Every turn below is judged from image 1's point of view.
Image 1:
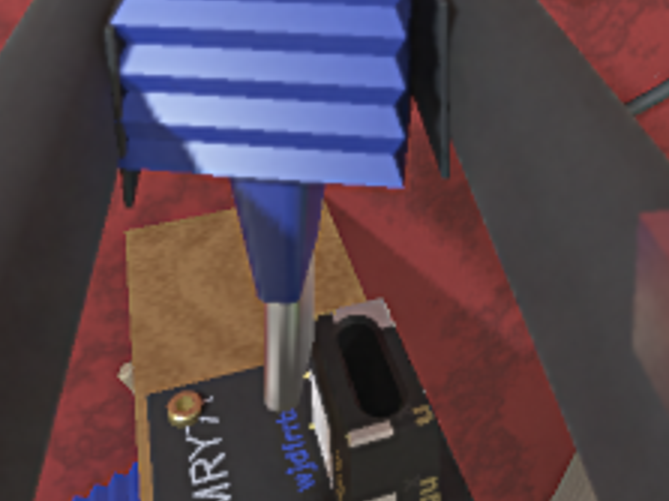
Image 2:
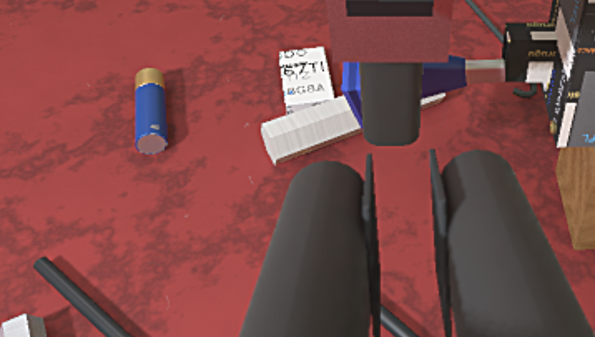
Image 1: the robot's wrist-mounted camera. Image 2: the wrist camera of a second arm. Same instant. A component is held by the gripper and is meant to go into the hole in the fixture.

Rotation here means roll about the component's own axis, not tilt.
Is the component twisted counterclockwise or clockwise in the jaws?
clockwise
